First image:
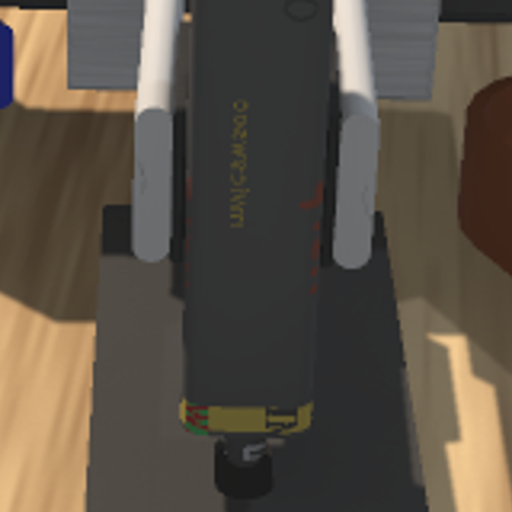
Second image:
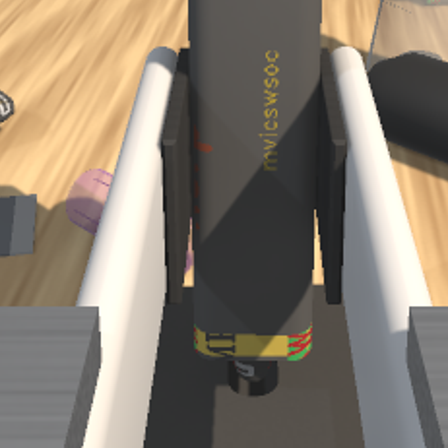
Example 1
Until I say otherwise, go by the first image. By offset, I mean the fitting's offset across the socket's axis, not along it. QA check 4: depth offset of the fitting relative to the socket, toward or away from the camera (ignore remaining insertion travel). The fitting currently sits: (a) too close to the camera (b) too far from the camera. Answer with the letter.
b

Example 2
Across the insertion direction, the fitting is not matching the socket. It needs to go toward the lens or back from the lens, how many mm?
Toward the lens, 1.6 mm.

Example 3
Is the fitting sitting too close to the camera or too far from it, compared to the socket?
Too far
